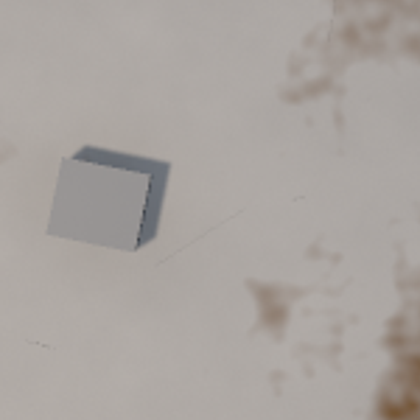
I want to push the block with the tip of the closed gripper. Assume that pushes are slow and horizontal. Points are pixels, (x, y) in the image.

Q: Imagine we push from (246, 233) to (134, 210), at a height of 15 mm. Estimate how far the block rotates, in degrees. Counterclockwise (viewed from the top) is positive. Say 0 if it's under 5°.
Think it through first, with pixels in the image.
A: In the image, it goes mostly left.
The center of mass is at (101, 204).
The push's line passes through the center of mass.
Pushing left, through the center of mass, slides it with almost no turn.
Answer: 0
